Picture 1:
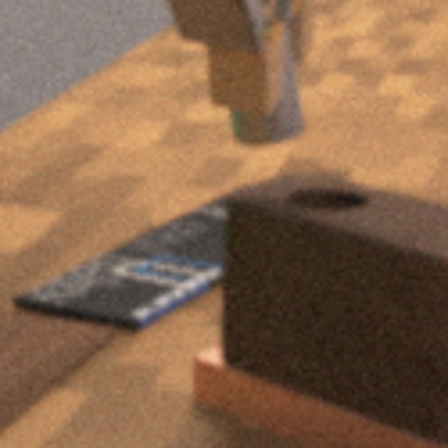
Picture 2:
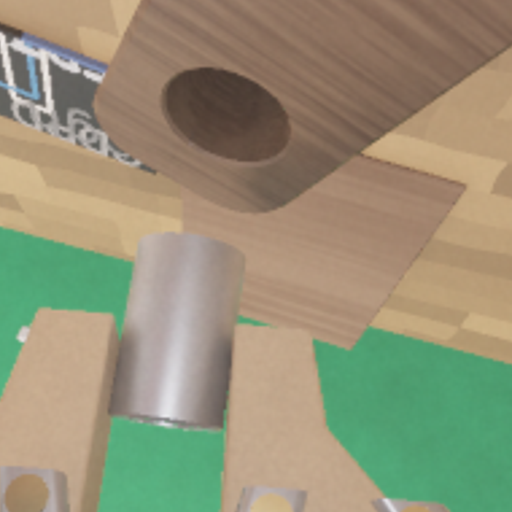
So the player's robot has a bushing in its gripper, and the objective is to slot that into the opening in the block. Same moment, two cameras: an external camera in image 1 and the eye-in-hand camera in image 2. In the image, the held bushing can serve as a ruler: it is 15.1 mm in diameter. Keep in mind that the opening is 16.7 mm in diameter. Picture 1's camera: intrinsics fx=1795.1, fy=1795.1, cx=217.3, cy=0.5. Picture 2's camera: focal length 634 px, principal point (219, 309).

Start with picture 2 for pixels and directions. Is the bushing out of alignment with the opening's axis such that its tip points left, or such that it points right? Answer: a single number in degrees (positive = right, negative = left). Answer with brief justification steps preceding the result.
Tip at (192, 252)
20 mm back along its center line: (169, 396)
If it were straight, that would be at (140, 385)
The difference has a component of 31.5 px right
At about 7.76 px/mm, that's 31.5 / 7.76 = 4.1 mm
Its tail end leans asin(4.1 / 20) = 12° that way, so its tip points left
Answer: -12

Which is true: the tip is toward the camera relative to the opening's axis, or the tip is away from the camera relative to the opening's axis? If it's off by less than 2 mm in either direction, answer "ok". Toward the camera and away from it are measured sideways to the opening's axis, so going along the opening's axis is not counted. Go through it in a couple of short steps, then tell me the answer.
Picture 2: tip at (192, 252), opening at (226, 121)
Picture 1: tip at (269, 132), opening at (327, 198)
Let g be the gap along the axis, d the offset away from picture 2's camera, and s the offset to the right in picture 2
s ≈ 2.2 mm
In picture 2 it looks 17.8 mm out along the axis: 0.79 g + 0.61 d - 0.01 s = 17.8
In picture 1 it looks -12.5 mm across the axis (right is positive): -0.9 d - 0.43 s = -12.5
Solving: g = 12.6 mm, d = 12.8 mm
Answer: away

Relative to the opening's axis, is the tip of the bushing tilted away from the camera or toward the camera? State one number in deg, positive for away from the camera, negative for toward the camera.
-7
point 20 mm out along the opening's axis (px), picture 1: (331, 104)
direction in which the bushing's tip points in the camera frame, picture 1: [0.18, 0.95, 0.27]
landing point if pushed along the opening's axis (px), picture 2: (220, 179)
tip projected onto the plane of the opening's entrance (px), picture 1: (267, 191)

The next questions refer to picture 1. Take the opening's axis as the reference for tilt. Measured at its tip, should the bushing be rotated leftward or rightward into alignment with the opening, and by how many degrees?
Leftward, 12°

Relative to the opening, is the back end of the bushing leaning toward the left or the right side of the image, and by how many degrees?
Toward the left side, 12 degrees
